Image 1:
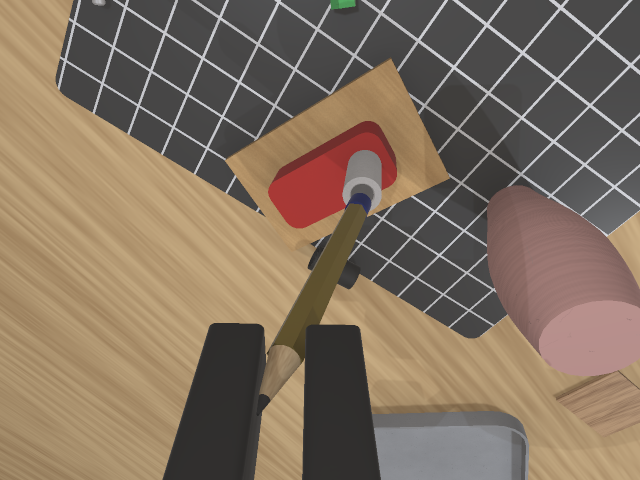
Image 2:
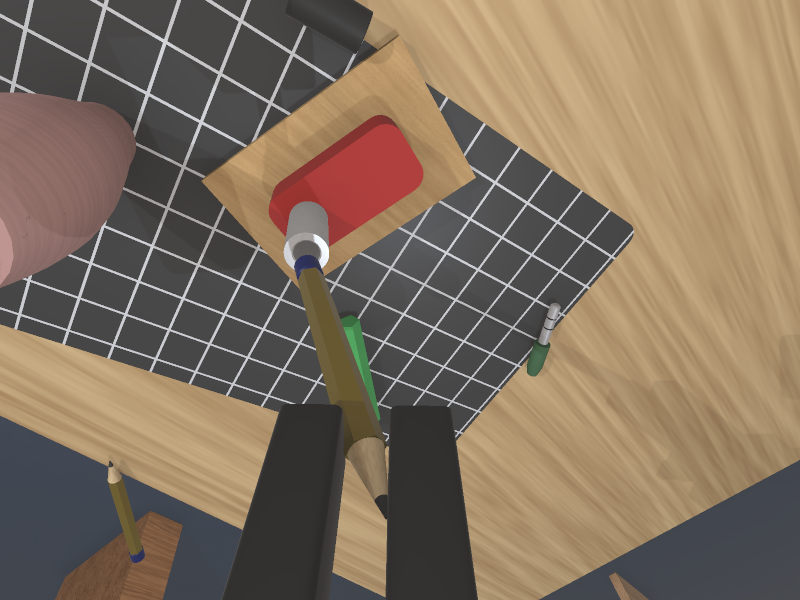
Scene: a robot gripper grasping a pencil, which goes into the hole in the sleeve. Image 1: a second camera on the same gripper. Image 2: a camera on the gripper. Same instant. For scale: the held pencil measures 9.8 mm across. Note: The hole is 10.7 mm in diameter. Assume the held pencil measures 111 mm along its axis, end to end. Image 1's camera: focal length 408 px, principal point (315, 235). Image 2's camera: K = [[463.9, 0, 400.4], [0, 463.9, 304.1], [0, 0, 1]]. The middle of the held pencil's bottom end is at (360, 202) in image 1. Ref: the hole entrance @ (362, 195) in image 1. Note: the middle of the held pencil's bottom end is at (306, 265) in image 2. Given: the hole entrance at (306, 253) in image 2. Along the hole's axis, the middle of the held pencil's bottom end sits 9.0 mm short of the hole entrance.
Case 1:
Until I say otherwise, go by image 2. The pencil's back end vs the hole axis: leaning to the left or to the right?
Right
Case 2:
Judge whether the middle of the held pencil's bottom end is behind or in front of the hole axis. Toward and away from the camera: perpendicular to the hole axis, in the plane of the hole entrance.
Behind
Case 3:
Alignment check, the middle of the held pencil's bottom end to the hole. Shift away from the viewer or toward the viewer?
Toward
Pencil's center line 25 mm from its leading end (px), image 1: (347, 228)
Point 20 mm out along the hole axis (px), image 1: (360, 215)
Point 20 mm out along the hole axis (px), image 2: (305, 276)
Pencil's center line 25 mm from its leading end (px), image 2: (317, 297)
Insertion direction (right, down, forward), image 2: [-0.14, -0.52, 0.84]
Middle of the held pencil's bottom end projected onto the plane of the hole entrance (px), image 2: (307, 255)
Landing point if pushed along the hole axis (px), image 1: (361, 193)
